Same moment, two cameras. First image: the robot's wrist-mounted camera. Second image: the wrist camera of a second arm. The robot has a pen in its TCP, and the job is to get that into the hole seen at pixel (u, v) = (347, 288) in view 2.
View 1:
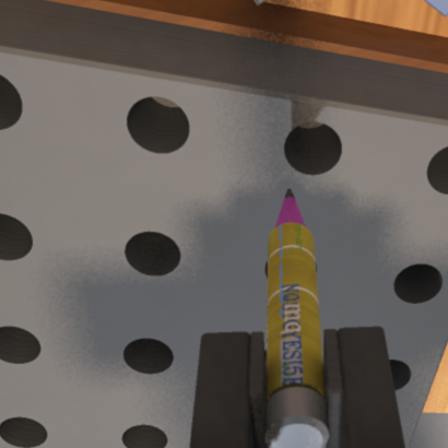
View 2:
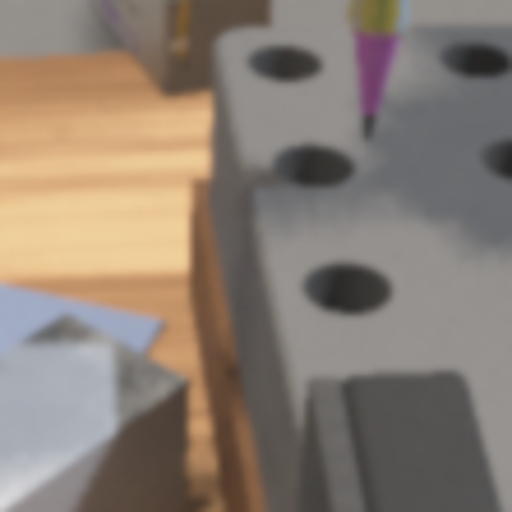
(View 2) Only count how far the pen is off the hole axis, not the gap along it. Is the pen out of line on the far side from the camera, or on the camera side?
On the far side from the camera, 36 mm.

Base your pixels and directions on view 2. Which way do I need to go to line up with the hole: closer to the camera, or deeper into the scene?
Closer to the camera.

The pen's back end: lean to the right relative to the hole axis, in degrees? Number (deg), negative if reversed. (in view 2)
0.5
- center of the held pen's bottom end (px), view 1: [289, 190]
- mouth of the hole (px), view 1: [158, 125]
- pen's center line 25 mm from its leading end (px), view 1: [291, 243]
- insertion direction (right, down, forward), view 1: [-0.11, -0.61, 0.79]
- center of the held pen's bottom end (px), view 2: [366, 139]
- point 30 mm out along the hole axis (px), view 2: [361, 138]
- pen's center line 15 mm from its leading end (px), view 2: [373, 67]
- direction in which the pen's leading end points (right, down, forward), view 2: [-0.06, 0.81, 0.58]
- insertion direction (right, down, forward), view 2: [-0.05, 0.81, 0.58]
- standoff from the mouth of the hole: 9 mm
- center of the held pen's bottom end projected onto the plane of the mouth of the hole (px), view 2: [362, 179]
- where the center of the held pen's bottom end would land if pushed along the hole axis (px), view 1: [288, 174]
